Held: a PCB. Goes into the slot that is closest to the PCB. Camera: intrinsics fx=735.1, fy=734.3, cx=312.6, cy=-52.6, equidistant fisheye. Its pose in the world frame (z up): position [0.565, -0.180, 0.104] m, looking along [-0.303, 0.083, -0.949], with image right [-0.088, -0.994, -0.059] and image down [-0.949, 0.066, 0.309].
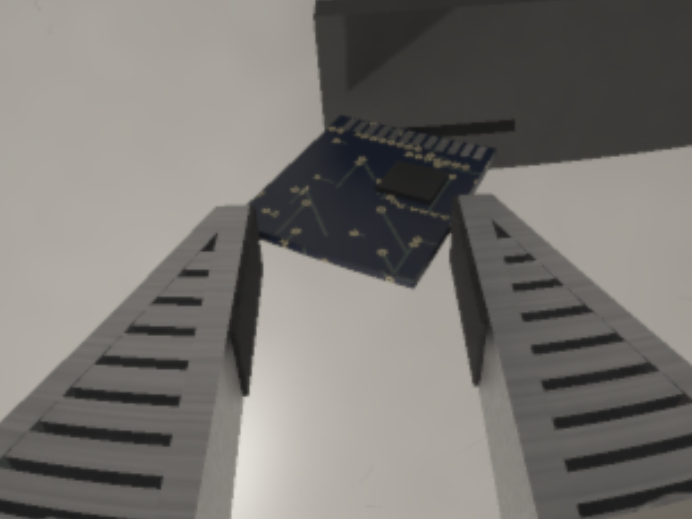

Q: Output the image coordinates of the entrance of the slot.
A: [435, 131]
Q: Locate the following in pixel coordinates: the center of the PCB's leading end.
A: [416, 135]
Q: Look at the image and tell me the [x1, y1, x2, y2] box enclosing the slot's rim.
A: [354, 119, 515, 142]
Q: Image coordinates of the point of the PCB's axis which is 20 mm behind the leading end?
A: [358, 205]
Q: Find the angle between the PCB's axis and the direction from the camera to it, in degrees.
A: 39 degrees
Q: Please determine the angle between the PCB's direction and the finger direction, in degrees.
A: 29 degrees
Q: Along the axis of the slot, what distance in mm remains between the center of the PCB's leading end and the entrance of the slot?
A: 8 mm
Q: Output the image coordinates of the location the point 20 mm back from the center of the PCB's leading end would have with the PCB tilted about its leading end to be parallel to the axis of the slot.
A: [425, 213]
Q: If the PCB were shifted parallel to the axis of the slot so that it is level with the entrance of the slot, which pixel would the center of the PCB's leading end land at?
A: [412, 109]
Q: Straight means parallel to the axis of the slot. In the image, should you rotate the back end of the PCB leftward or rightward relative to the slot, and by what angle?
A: Rightward, 26°
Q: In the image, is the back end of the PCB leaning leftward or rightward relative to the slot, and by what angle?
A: Leftward, 26°
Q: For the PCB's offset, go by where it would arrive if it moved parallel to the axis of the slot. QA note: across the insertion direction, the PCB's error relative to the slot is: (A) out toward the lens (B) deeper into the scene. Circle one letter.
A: A
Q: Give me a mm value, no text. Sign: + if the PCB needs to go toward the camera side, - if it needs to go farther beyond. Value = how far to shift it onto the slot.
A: -5
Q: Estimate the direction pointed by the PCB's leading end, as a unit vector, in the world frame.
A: [-0.02, -0.45, -0.89]
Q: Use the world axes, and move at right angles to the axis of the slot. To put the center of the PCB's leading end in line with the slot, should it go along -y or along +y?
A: -y
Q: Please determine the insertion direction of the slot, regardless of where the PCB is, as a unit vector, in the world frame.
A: [0.00, 0.00, -1.00]
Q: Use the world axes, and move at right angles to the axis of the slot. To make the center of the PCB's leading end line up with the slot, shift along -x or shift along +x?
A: -x
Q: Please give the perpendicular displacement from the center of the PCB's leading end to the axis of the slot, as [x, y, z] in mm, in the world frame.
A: [-4.8, -3.7, 0.0]
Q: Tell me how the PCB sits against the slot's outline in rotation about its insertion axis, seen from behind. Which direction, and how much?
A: Clockwise, 2 degrees
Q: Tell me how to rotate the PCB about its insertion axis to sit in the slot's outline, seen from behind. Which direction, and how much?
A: Counterclockwise, 2 degrees
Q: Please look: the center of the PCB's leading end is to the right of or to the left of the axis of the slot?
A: left
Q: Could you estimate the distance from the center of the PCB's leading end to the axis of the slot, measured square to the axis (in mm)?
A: 6 mm
